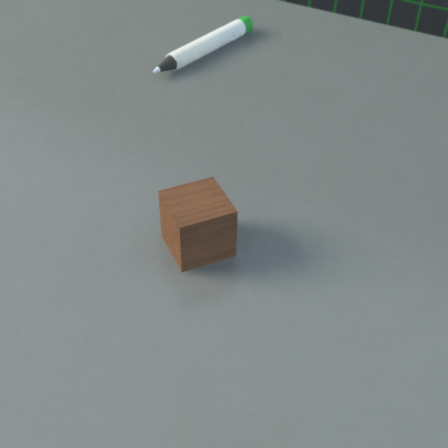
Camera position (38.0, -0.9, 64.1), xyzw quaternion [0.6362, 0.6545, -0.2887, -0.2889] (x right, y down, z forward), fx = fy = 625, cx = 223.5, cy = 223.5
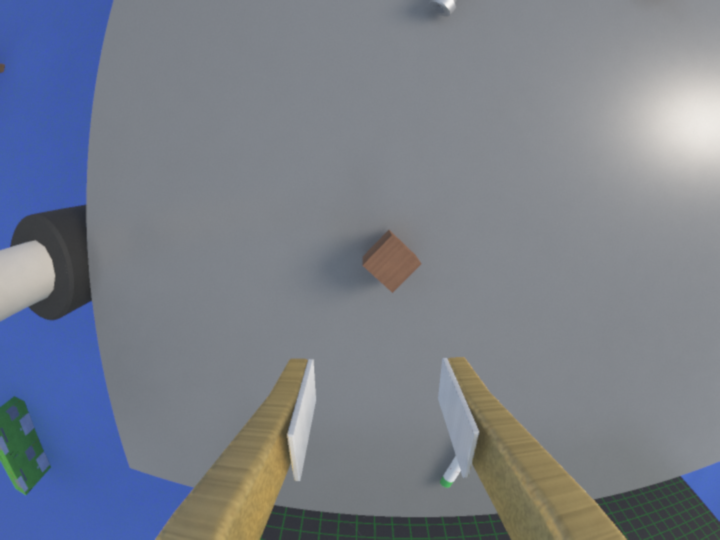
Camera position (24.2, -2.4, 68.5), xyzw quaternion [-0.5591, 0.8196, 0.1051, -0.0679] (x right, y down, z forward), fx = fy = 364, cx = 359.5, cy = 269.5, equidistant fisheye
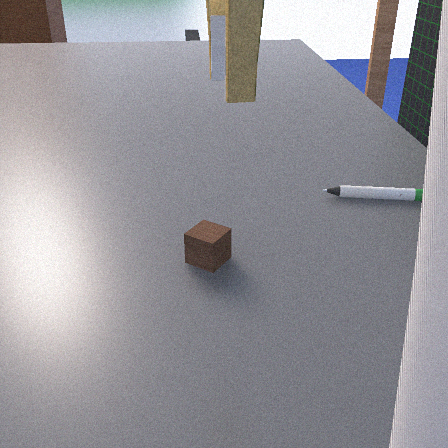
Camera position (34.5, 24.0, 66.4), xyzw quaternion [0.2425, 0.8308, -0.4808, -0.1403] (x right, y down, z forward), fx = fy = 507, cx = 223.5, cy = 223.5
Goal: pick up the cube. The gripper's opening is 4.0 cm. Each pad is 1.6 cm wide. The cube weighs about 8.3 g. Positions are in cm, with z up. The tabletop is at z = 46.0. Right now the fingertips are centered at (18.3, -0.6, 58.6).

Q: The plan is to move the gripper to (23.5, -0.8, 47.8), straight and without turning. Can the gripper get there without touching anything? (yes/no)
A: yes
